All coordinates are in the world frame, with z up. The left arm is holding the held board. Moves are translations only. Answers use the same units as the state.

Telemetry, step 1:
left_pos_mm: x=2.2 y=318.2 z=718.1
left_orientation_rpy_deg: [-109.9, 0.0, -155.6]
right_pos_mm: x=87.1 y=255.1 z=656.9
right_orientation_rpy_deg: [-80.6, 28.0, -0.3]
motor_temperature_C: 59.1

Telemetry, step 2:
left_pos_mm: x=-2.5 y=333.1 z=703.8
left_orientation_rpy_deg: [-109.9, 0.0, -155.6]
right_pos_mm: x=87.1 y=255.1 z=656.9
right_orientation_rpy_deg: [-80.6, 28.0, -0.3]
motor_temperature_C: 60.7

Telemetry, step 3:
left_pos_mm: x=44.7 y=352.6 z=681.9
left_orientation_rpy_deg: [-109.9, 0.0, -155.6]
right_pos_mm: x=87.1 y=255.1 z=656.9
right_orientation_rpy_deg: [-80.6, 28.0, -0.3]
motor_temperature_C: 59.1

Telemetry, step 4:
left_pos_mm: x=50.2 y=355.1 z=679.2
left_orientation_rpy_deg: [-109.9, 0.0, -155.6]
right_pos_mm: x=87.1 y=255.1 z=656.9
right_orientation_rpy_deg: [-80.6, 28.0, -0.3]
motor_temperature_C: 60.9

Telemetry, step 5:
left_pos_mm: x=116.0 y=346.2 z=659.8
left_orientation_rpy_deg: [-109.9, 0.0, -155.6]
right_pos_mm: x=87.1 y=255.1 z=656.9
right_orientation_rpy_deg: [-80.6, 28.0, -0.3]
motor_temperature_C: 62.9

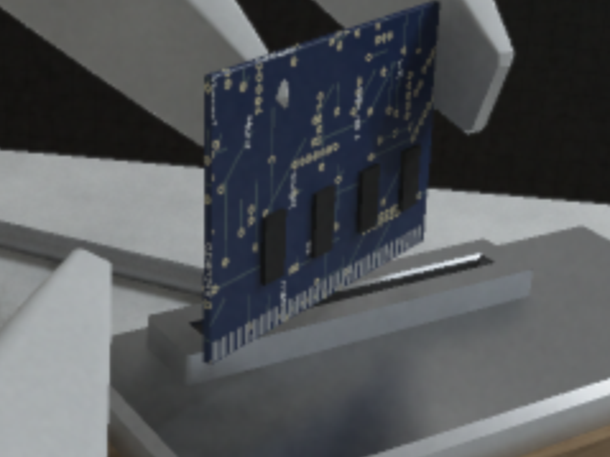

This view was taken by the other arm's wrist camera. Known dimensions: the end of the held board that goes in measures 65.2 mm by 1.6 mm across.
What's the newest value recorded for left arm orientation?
[-109.9, 0.0, -155.6]
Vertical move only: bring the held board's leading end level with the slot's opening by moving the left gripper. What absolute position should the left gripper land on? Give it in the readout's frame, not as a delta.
x=116.0 y=346.2 z=653.6
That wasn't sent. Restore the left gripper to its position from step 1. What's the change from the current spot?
x=-113.8 y=-28.0 z=58.3
